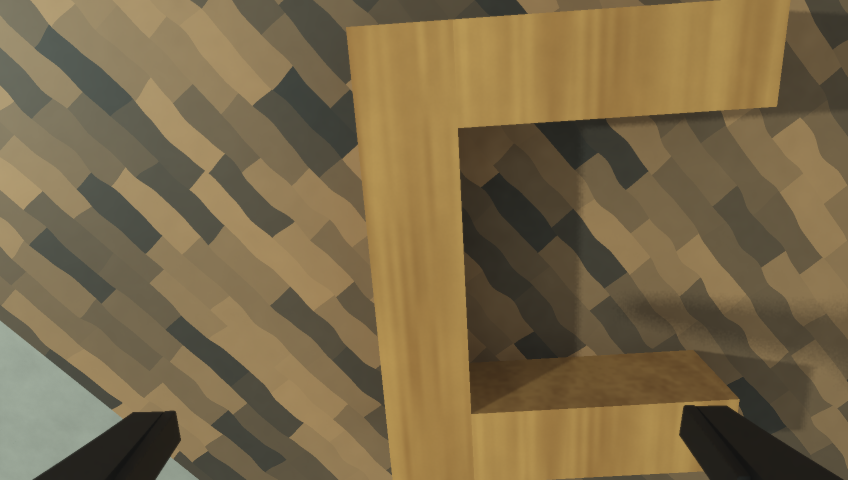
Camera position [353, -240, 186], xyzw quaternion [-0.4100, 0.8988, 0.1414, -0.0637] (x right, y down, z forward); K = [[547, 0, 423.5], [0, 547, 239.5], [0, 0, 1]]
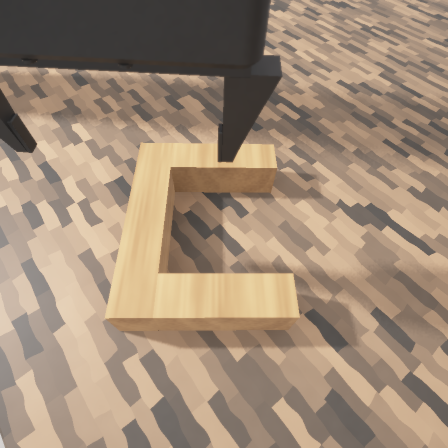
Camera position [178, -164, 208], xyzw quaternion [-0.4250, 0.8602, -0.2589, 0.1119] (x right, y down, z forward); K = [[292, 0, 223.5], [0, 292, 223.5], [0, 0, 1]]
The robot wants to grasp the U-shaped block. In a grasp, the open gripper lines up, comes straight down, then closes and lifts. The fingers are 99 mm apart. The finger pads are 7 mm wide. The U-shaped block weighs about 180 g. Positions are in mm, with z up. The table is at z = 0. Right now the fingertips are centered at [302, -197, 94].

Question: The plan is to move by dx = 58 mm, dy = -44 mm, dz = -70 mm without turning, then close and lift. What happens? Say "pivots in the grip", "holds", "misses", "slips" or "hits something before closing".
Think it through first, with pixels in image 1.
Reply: Open fingertips: [231, 45] and [587, 40]
Their height above the table: 25 mm
Way in: a finger hits the U-shaped block at [603, 26].
Answer: hits something before closing

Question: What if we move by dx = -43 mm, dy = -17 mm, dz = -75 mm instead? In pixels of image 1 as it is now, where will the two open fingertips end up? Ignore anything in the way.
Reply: [403, 339] and [694, 335]

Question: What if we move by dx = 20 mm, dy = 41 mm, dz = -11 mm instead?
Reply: [9, 437] and [452, 433]

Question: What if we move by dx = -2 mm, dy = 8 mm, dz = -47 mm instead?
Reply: [237, 340] and [586, 336]

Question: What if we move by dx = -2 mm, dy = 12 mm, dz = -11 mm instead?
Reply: [170, 429] and [616, 424]
